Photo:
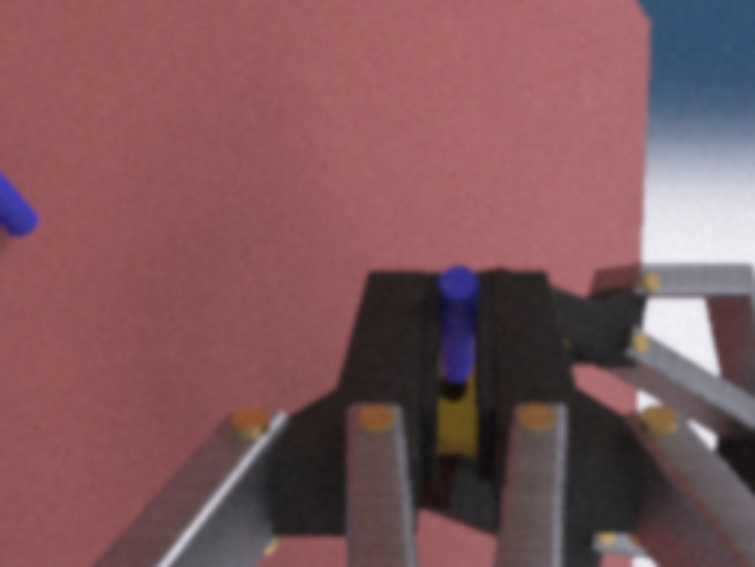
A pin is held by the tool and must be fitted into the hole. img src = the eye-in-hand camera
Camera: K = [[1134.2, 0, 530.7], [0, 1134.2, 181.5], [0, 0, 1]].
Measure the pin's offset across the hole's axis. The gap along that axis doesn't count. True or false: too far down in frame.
True
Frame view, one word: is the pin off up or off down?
down
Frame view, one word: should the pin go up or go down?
up
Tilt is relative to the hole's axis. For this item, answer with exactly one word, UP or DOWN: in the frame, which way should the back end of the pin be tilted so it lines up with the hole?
DOWN
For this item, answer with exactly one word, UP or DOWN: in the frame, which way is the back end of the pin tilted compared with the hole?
UP
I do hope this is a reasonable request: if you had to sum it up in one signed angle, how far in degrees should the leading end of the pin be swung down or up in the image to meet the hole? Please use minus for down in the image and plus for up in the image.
+6°
